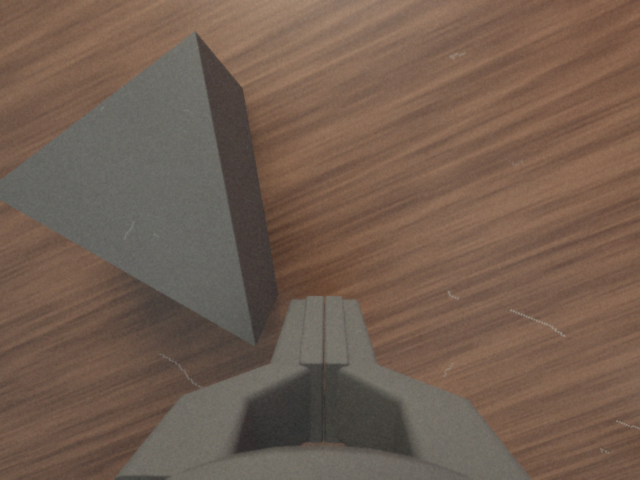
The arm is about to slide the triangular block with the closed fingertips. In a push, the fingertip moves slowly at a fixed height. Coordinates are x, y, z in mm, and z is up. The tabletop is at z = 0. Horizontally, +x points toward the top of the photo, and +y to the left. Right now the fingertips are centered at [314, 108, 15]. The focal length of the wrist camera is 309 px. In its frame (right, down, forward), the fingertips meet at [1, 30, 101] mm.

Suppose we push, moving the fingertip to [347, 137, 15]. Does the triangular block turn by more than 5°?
Yes.

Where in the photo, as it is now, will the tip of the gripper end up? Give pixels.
[228, 232]

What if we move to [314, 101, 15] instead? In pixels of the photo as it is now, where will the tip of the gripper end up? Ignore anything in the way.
[344, 331]

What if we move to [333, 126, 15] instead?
[267, 276]
